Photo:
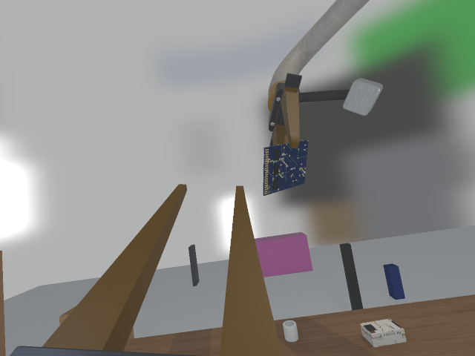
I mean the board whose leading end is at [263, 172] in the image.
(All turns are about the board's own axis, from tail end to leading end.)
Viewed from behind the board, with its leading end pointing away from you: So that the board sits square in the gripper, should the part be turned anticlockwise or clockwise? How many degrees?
Anticlockwise, 18°
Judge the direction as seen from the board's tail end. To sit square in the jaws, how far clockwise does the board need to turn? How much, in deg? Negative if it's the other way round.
-18
